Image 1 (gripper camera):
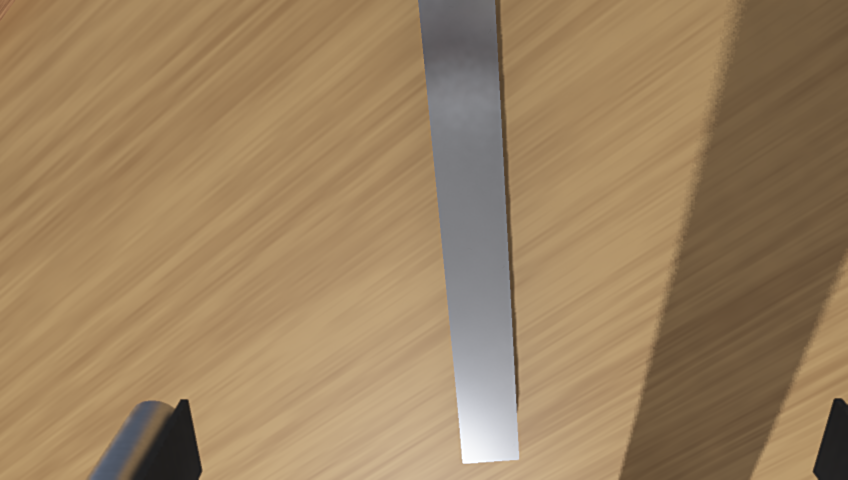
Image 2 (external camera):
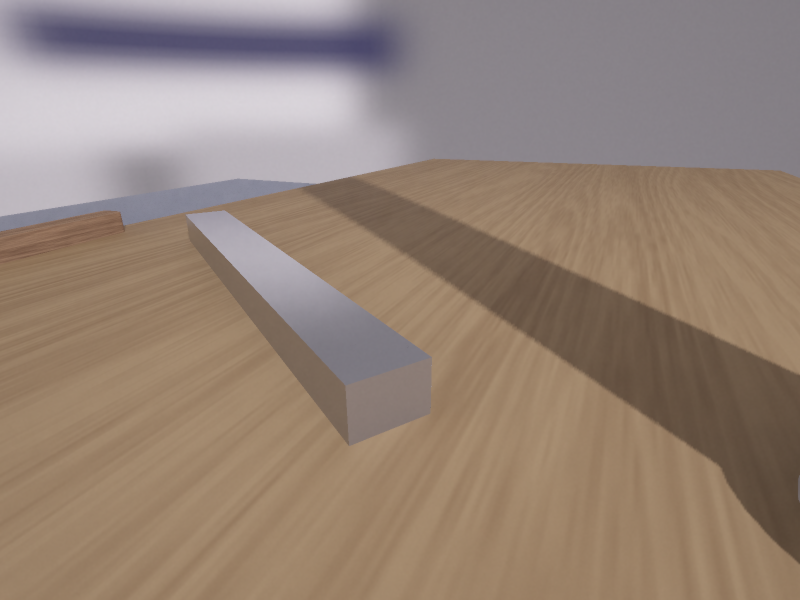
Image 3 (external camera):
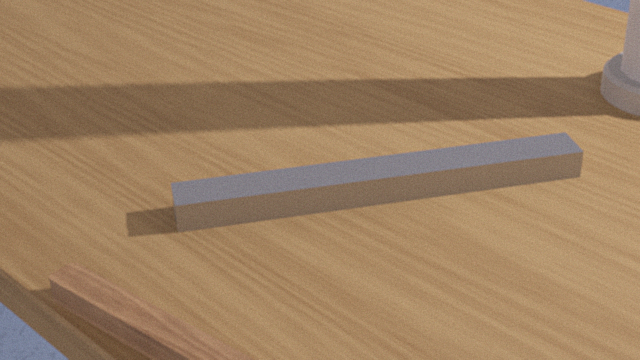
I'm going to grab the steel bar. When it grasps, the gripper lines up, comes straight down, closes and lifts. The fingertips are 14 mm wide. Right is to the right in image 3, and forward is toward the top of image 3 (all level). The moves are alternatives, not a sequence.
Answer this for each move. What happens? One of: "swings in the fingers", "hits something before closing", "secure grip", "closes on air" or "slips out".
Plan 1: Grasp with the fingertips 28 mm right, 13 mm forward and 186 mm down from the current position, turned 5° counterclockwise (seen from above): secure grip
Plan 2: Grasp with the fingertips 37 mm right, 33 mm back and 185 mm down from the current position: hits something before closing
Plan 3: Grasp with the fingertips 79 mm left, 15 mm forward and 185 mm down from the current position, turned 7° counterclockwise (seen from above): swings in the fingers
